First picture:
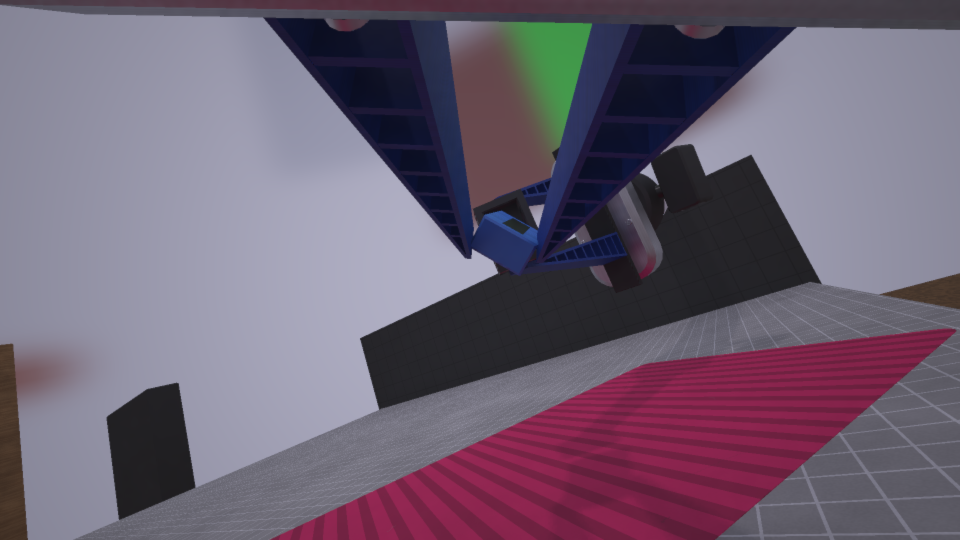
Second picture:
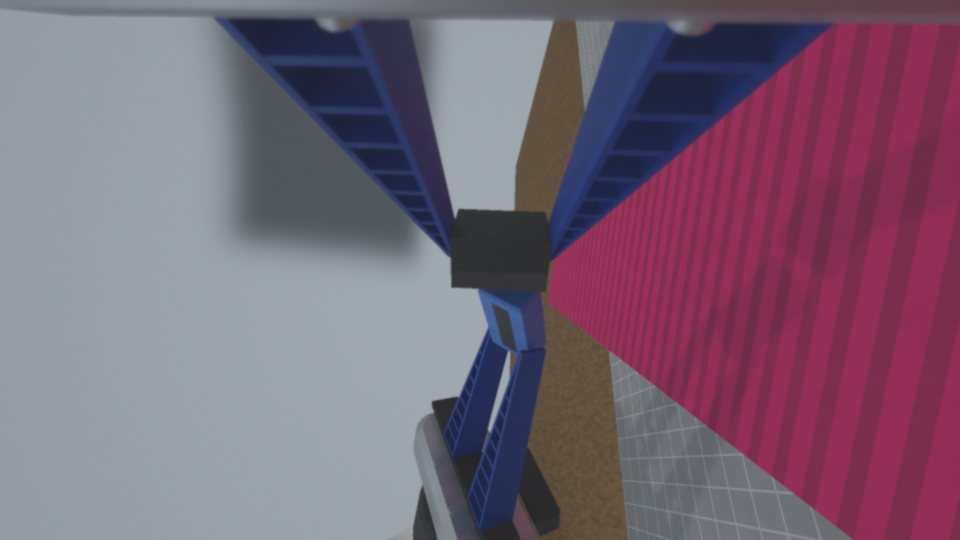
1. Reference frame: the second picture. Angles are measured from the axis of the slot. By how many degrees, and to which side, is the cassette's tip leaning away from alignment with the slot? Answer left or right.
10 degrees, left
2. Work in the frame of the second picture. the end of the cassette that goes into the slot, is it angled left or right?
left
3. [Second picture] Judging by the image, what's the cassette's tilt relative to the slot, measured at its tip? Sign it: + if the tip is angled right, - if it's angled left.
-10°
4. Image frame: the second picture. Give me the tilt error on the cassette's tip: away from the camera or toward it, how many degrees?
Toward the camera, 16°
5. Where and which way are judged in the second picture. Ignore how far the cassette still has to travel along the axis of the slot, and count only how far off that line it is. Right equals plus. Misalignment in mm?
4.7 mm
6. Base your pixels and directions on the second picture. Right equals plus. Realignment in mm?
-4.7 mm
